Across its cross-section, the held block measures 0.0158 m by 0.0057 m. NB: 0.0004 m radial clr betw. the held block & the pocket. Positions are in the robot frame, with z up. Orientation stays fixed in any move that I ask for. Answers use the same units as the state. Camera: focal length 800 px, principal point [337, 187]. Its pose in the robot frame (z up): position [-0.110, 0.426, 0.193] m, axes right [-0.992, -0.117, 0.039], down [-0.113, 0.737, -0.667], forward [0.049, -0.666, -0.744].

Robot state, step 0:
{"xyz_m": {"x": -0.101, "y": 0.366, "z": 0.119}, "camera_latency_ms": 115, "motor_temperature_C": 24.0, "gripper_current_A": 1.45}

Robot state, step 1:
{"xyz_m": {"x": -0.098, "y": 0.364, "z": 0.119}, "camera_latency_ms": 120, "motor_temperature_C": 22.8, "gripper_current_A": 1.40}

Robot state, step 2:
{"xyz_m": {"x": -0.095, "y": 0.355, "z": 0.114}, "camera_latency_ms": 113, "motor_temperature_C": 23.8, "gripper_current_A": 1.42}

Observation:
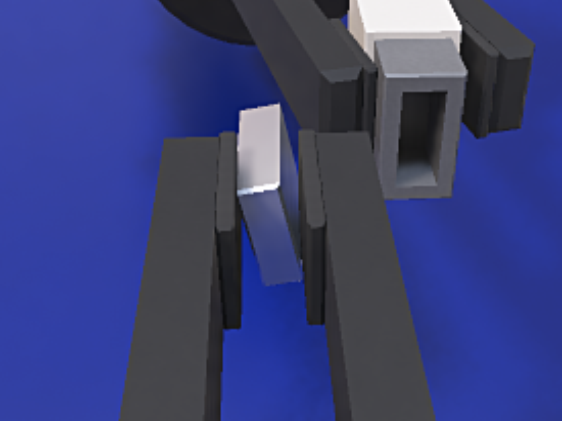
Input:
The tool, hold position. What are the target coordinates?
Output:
{"x": -0.095, "y": 0.355, "z": 0.114}
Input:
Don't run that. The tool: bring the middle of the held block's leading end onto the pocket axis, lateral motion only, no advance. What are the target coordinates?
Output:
{"x": -0.117, "y": 0.351, "z": 0.115}
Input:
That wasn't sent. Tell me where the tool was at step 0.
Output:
{"x": -0.101, "y": 0.366, "z": 0.119}
